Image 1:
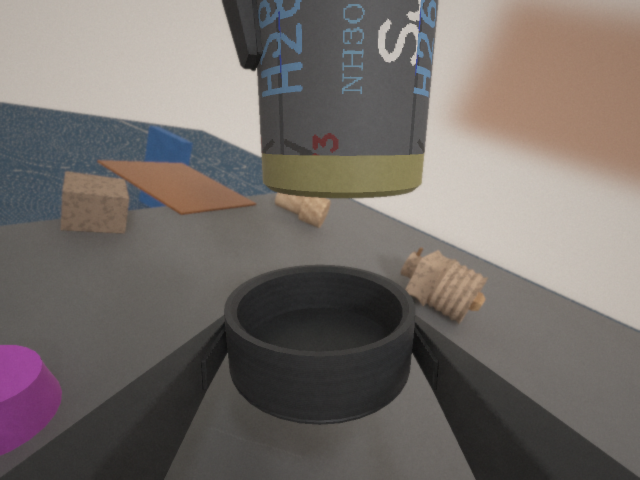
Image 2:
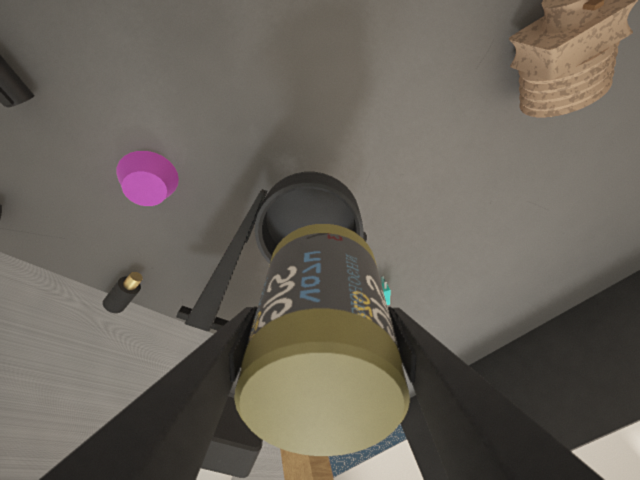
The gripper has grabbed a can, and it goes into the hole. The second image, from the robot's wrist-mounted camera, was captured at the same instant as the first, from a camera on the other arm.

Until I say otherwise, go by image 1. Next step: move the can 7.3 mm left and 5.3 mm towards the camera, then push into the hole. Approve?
Yes. It's already straight, so go ahead.
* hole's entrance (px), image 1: (319, 297)
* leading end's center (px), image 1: (341, 186)
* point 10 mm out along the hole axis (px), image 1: (319, 273)
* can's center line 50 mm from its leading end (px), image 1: (344, 23)
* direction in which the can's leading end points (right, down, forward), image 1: [0.00, 0.96, 0.29]
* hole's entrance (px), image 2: (309, 235)
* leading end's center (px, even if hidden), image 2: (323, 268)
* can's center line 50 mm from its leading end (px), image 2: (322, 342)
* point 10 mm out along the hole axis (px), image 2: (308, 242)
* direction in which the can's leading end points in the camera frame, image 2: [0.01, -0.48, 0.88]
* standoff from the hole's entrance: 40.8 mm
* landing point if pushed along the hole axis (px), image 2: (323, 233)
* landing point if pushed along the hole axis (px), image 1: (339, 291)
